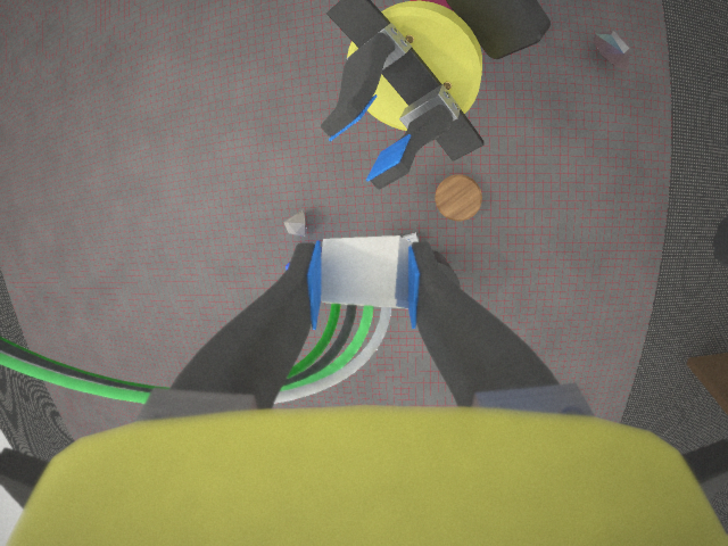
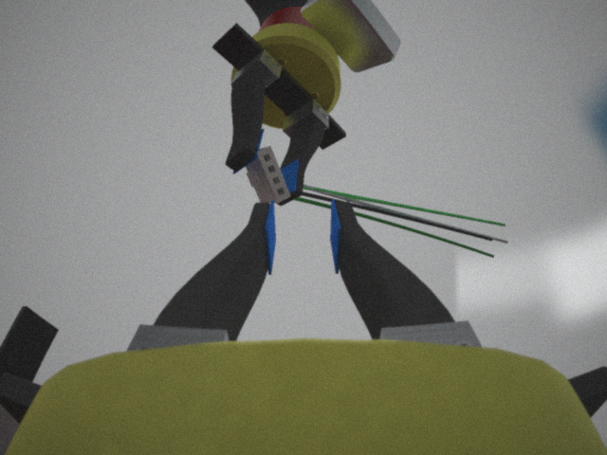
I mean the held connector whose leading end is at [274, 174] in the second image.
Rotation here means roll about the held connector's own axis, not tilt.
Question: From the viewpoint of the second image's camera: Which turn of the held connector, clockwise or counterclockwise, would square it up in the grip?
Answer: Counterclockwise

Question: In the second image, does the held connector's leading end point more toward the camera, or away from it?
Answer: Toward

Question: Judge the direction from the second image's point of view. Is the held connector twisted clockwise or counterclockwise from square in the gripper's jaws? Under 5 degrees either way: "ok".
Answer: Clockwise
